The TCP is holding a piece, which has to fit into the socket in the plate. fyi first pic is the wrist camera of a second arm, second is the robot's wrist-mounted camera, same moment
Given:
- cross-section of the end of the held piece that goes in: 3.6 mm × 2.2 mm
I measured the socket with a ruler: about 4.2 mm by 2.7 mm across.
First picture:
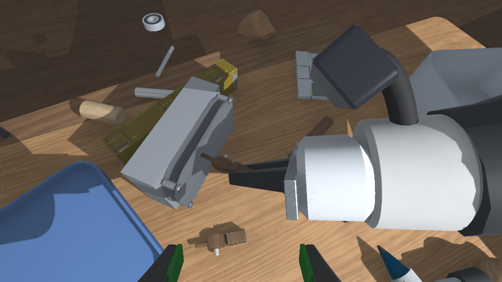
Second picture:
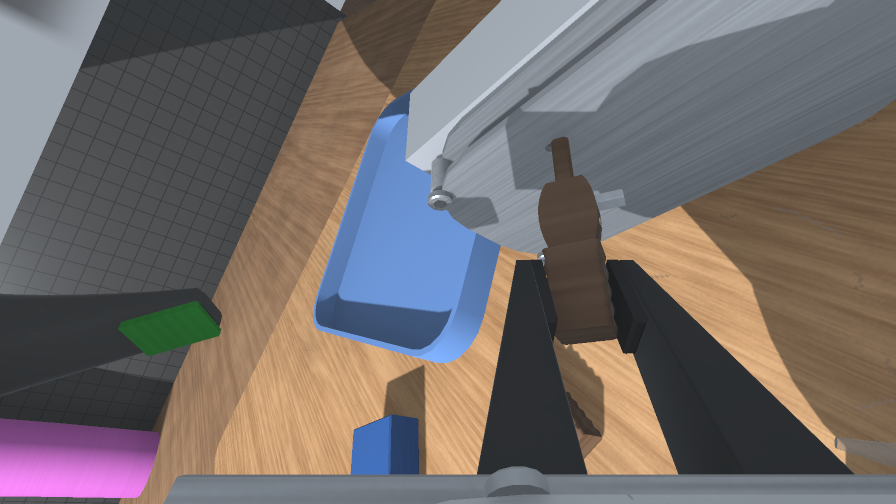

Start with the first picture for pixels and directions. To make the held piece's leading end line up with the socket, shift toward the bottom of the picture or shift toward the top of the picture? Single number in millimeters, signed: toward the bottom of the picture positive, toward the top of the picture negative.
1.9
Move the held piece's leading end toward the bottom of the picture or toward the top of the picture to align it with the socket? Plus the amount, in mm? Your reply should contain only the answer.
down, 1.9 mm
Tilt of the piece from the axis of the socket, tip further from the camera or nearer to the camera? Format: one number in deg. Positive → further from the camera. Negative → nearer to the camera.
-1
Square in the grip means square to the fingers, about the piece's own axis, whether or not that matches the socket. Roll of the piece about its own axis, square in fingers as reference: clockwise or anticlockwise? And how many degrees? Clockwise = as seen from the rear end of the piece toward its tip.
anticlockwise, 25°
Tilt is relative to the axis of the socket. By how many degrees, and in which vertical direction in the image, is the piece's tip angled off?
3° up
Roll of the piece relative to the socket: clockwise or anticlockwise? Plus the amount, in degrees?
clockwise, 24°
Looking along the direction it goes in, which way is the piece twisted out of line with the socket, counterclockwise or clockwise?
It's twisted 24° clockwise out of line.
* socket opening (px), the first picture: (200,156)
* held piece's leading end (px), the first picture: (201,154)
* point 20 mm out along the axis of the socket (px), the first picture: (223,166)
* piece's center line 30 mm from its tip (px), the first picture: (236,170)
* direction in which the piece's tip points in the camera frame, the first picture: [-0.90, -0.40, 0.16]
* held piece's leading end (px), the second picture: (559,141)
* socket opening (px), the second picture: (554,146)
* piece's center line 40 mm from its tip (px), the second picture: (584,328)
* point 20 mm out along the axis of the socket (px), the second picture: (567,225)
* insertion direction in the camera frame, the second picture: [0.00, -0.86, 0.51]
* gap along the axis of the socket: 0.2 mm
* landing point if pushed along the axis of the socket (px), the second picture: (559,140)
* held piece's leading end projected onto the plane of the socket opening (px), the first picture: (201,154)
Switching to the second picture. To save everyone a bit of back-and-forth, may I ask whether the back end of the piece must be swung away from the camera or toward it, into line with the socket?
Toward
